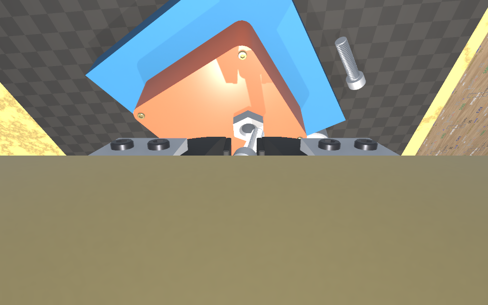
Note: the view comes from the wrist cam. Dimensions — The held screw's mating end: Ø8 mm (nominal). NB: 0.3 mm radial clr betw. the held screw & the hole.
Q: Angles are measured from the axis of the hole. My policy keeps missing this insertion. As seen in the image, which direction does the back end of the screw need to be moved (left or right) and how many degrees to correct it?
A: Right, 12 degrees
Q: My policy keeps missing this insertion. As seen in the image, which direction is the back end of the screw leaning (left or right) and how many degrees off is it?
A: Left, 12 degrees
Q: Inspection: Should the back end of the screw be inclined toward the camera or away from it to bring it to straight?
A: The back end should be inclined 23° away from the camera.
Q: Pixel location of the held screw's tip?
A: (258, 133)
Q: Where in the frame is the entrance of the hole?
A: (248, 130)
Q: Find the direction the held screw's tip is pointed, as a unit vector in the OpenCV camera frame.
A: [0.23, -0.43, 0.87]
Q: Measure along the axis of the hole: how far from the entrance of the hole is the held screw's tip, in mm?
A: 5.3 mm
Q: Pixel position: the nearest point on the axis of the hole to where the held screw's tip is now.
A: (248, 136)
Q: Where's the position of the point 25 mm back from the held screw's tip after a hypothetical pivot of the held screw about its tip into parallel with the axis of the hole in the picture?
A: (260, 166)
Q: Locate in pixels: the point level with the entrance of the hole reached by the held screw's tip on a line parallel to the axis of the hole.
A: (257, 127)
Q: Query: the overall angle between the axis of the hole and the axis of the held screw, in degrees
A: 26 degrees
